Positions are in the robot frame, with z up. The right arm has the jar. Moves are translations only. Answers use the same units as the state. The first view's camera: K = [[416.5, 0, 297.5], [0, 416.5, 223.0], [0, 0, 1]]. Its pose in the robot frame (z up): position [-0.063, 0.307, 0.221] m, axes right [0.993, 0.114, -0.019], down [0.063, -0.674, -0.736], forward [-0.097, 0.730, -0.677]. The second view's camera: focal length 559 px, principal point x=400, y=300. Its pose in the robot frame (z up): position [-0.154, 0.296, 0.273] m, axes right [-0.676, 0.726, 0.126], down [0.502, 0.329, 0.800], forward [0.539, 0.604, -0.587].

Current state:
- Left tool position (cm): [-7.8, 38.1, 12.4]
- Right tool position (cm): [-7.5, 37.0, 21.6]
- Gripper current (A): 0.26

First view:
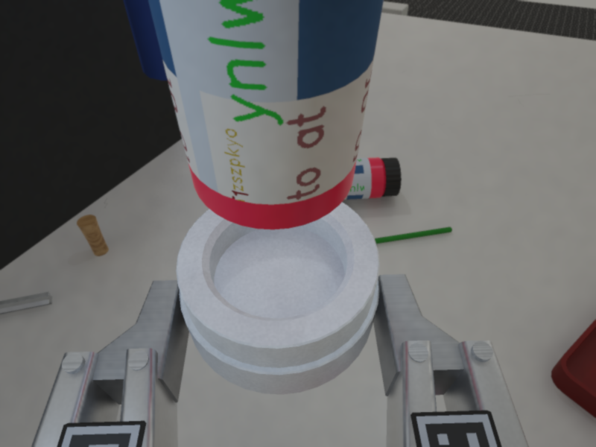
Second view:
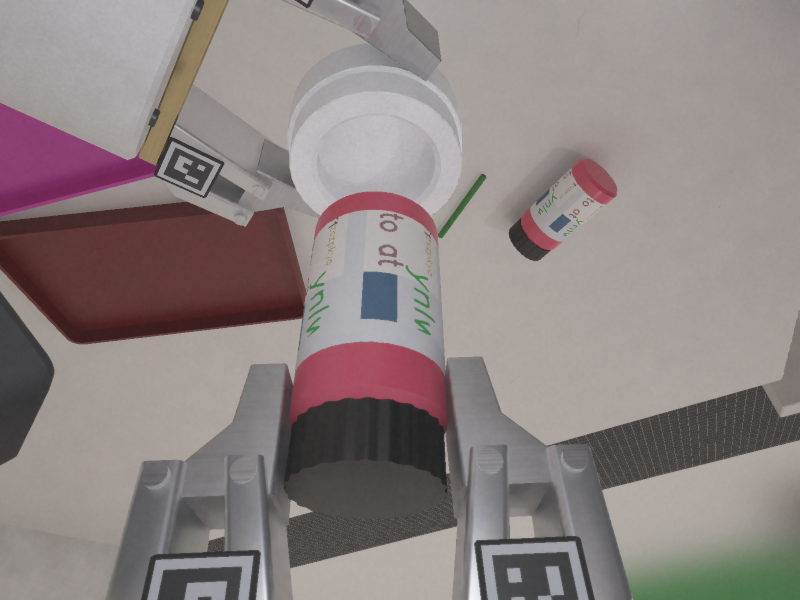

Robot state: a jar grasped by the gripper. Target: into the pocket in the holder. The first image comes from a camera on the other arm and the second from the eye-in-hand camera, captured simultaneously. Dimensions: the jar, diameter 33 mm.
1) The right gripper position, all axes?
[-7.5, 37.0, 21.6]
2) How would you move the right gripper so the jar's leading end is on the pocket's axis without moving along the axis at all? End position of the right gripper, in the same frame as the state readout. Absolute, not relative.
[-7.5, 37.0, 21.6]
